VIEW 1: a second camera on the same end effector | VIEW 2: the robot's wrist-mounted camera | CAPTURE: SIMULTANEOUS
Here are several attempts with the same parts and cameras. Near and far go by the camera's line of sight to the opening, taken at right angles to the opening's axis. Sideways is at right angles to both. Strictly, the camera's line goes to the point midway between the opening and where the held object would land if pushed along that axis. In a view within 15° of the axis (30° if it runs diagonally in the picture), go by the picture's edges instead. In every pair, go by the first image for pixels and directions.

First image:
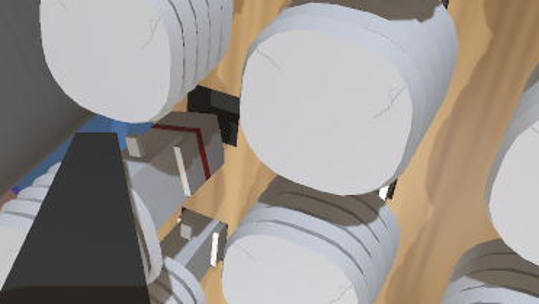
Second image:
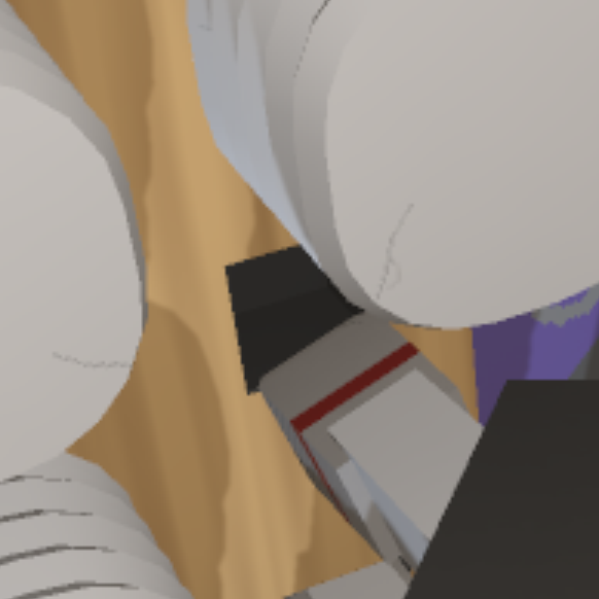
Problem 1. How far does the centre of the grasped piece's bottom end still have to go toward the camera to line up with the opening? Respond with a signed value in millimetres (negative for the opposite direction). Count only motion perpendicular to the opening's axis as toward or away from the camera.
-2

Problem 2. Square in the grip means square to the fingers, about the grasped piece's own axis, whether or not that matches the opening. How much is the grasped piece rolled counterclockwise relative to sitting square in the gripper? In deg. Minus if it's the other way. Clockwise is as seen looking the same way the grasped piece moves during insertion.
16

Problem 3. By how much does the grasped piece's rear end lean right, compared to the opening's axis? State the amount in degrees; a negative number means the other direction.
-3

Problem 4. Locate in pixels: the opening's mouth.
(212, 114)

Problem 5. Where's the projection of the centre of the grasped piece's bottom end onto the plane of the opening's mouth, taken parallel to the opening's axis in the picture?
(221, 111)

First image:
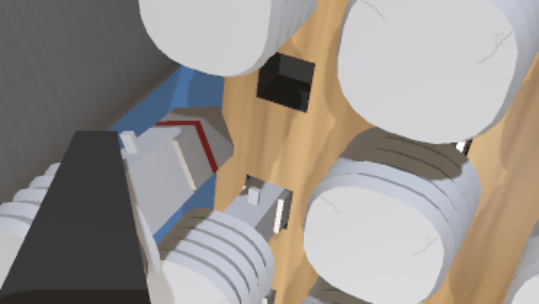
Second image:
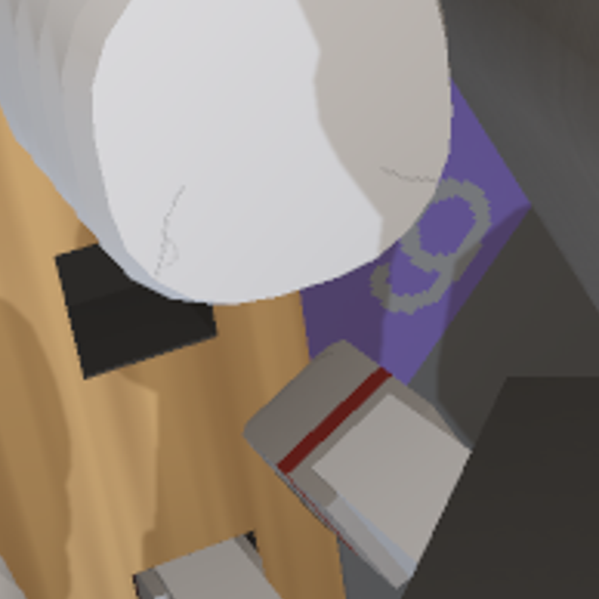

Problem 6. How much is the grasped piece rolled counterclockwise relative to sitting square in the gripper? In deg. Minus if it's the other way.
25

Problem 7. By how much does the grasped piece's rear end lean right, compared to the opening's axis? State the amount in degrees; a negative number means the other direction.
-3

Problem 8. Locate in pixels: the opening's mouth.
(284, 80)

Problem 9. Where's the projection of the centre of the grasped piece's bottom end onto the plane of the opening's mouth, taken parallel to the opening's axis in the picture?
(262, 73)

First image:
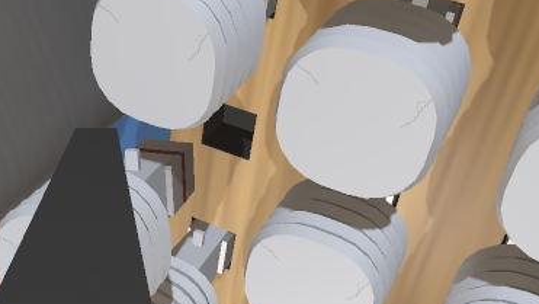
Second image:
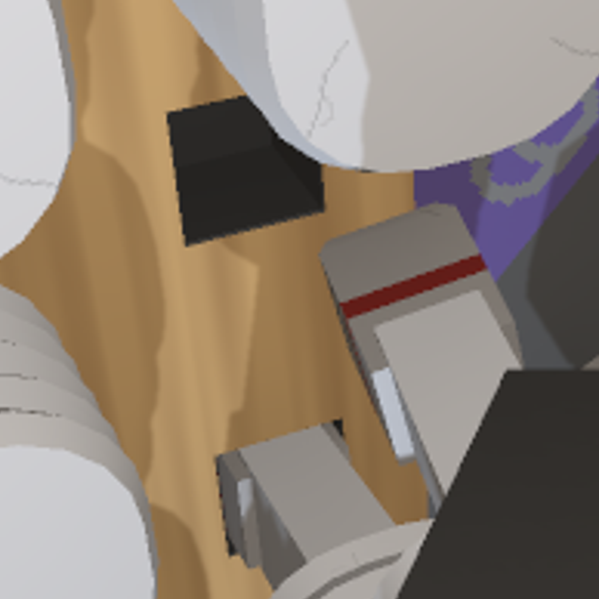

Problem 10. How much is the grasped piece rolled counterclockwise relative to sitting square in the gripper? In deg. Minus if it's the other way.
10

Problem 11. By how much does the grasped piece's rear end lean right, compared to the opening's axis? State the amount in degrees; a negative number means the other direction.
1

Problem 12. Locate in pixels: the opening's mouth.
(228, 129)

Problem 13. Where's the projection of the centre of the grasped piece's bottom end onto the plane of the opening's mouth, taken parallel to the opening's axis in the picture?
(209, 124)

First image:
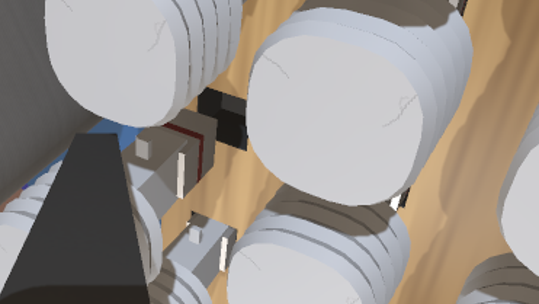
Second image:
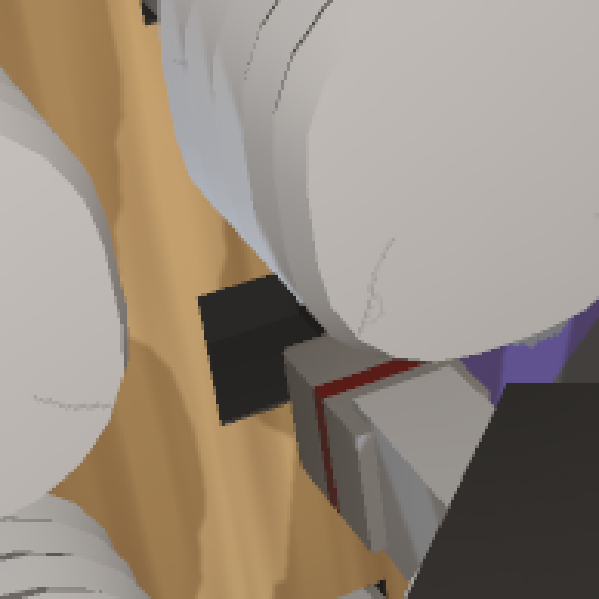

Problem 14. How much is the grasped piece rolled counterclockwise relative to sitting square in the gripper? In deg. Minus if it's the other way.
0

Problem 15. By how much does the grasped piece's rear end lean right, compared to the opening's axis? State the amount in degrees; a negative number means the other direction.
0

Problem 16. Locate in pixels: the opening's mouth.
(222, 118)

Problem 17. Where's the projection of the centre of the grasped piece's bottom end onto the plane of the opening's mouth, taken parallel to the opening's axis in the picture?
(213, 114)

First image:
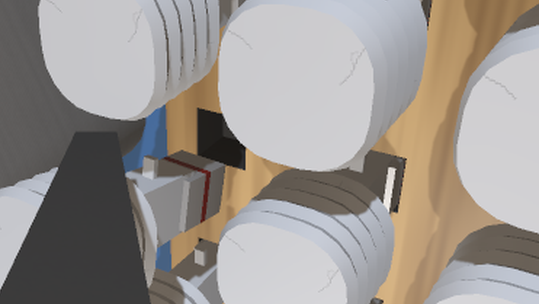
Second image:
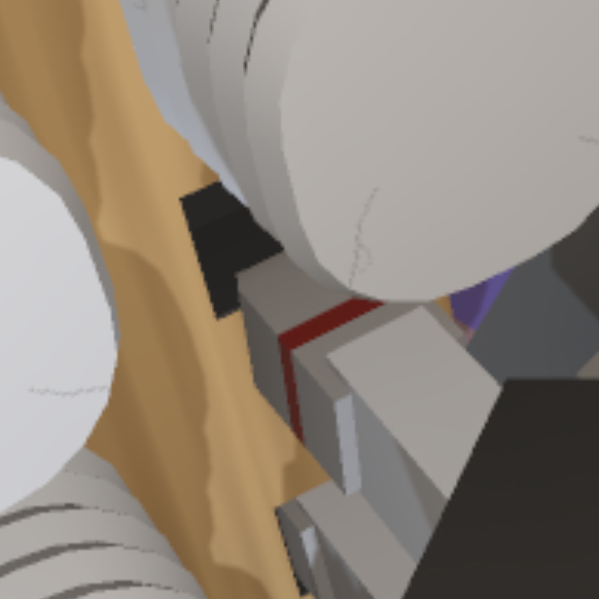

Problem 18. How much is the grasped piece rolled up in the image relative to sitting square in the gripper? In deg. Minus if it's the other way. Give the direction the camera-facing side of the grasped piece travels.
6

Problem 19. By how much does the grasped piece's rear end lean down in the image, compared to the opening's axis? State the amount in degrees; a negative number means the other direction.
-9

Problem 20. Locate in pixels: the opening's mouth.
(221, 139)

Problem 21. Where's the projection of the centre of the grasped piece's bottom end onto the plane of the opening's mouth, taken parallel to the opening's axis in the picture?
(232, 155)

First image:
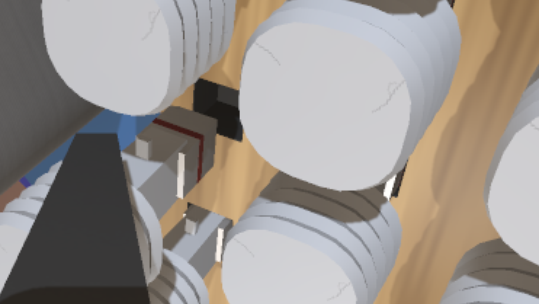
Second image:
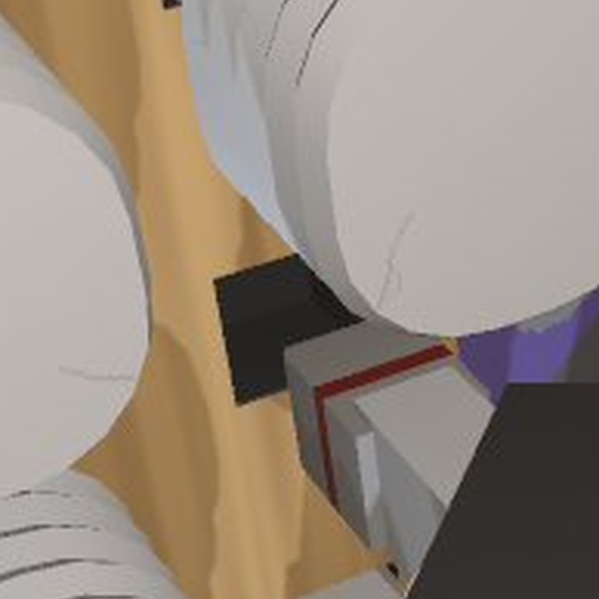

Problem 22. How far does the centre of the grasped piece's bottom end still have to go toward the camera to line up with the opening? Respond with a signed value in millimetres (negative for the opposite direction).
0

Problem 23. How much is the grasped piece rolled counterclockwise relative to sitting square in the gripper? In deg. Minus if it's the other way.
0

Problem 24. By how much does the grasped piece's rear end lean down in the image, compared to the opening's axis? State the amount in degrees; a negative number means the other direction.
0

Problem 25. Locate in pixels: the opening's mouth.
(218, 109)

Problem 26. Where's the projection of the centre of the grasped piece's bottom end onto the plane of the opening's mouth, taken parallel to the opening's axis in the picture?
(218, 109)
